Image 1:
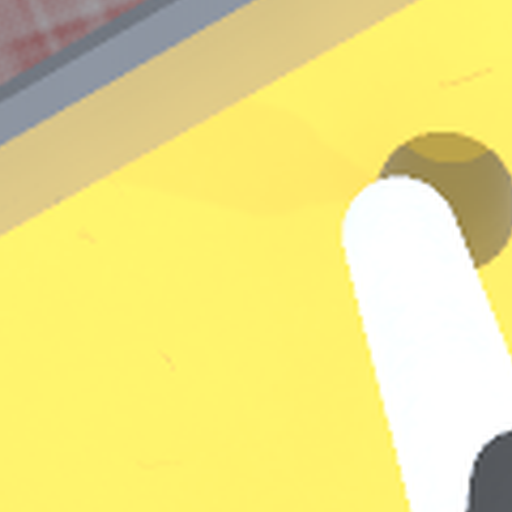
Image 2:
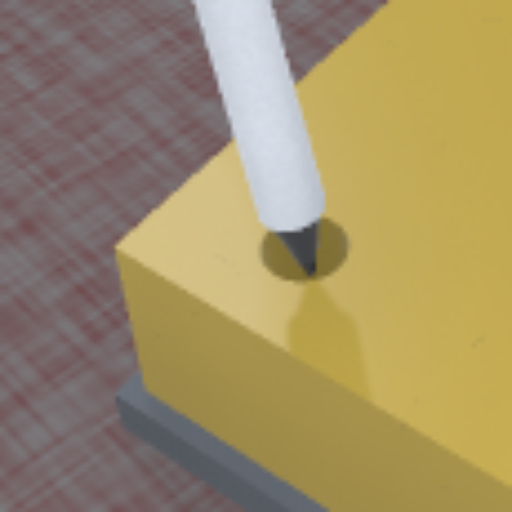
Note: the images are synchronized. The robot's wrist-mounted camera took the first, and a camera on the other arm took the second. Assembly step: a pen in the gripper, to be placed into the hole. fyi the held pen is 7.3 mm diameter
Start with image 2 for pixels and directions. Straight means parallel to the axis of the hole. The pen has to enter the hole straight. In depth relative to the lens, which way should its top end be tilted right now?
Toward the lens
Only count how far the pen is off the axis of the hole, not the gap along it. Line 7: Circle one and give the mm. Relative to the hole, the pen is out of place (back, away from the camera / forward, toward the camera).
Forward, toward the camera, 4.1 mm
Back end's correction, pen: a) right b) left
a
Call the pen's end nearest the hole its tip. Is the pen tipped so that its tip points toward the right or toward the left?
Its tip points toward the right.
